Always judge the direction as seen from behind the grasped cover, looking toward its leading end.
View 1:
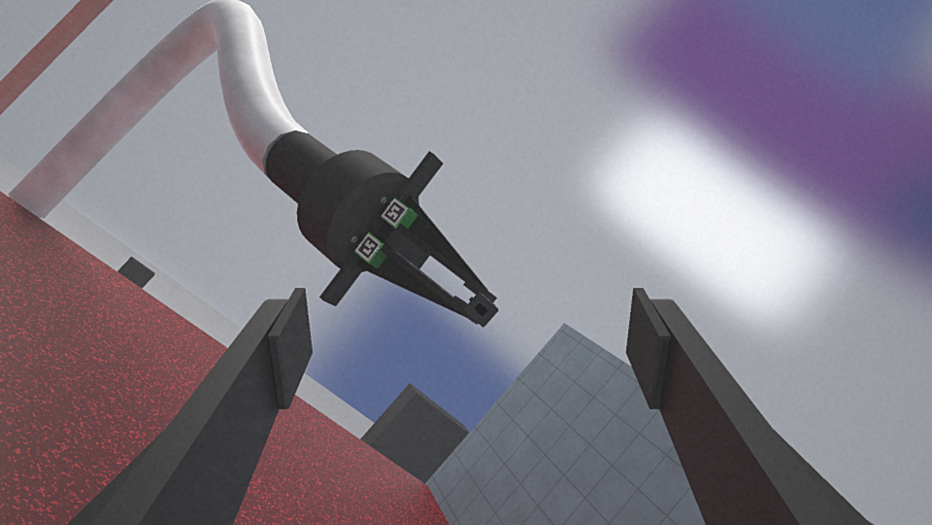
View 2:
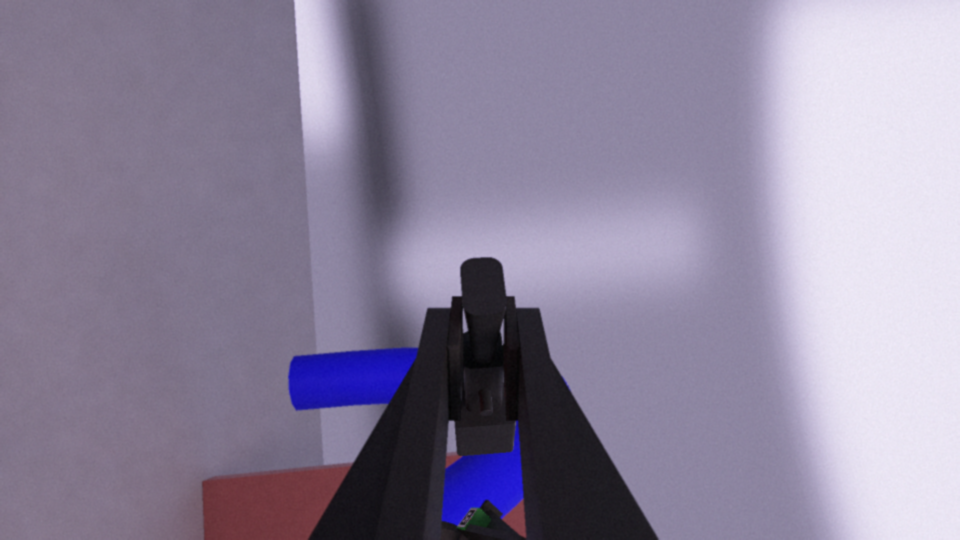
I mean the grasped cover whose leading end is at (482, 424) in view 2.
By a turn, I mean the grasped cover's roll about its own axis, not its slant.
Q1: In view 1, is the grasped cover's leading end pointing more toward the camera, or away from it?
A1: toward

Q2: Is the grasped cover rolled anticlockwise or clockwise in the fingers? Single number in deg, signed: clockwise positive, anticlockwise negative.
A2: -5

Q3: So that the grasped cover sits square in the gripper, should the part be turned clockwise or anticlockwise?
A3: clockwise
